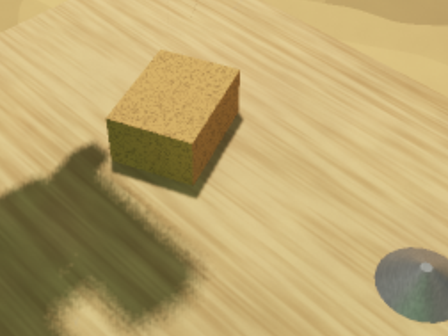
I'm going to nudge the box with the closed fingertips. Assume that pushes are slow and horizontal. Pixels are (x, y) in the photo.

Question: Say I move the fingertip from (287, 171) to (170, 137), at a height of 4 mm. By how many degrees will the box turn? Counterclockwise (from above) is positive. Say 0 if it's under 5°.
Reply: -35
